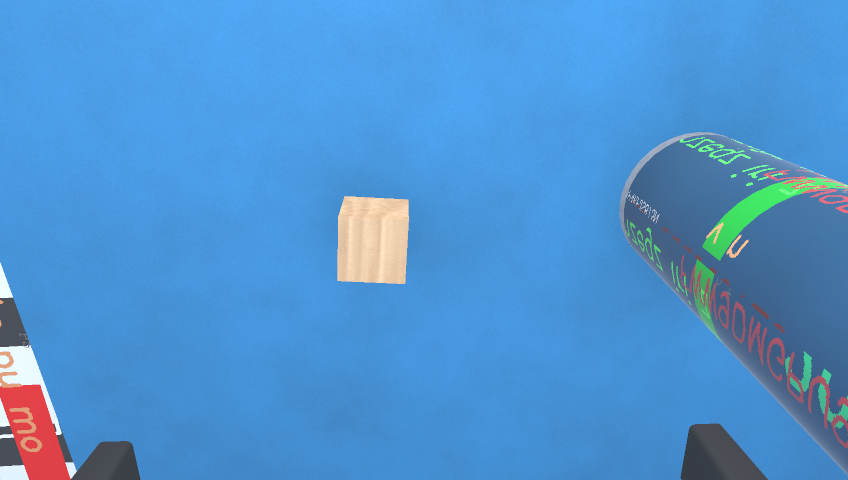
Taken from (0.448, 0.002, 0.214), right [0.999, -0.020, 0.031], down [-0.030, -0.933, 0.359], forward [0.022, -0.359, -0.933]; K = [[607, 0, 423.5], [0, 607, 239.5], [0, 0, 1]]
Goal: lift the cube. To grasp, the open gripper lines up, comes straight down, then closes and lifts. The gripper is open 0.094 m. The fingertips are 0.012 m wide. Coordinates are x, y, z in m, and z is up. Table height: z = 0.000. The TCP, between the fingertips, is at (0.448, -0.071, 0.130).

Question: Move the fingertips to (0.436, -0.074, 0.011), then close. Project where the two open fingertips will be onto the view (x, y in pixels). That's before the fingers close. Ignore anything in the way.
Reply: (241, 240) and (506, 234)

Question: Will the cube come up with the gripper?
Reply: Yes

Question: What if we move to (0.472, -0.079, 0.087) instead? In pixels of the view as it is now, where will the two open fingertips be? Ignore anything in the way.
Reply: (318, 366) and (704, 356)
